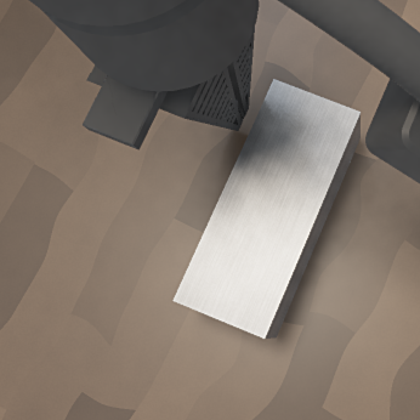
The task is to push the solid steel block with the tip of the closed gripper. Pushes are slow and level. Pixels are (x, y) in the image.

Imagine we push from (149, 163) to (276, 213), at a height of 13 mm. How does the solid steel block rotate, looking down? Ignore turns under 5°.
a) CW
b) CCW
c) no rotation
c
